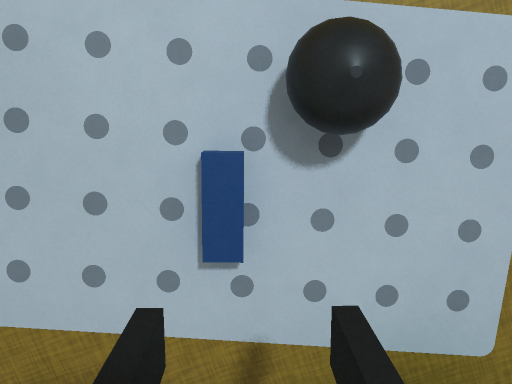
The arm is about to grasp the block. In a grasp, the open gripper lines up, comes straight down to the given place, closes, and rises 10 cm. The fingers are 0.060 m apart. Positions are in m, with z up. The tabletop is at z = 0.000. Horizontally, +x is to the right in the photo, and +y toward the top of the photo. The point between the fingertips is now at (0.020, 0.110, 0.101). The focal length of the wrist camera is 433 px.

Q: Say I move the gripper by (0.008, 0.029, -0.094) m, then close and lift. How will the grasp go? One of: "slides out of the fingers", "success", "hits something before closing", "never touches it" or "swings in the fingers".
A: hits something before closing

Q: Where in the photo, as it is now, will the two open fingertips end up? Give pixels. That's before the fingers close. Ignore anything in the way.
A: (209, 206) and (314, 205)
